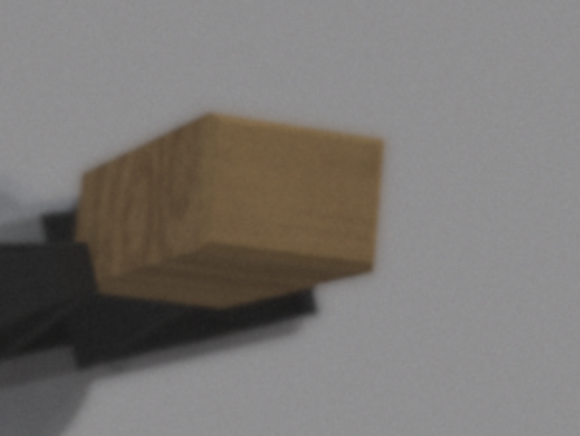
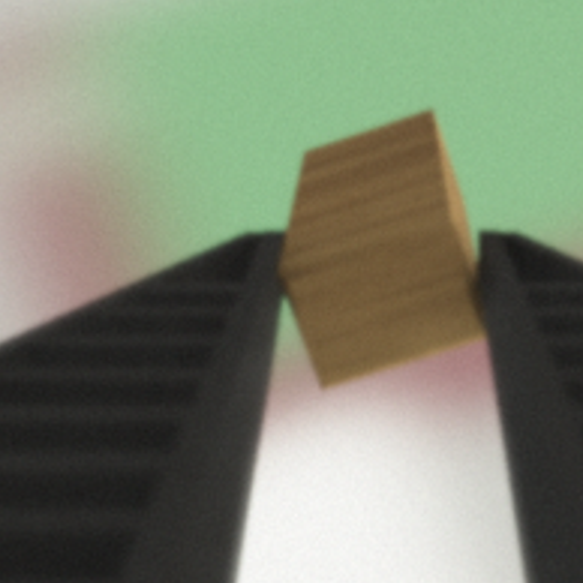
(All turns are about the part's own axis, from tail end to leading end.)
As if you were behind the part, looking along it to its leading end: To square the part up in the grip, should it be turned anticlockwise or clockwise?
clockwise
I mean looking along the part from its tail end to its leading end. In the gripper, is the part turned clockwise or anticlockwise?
anticlockwise
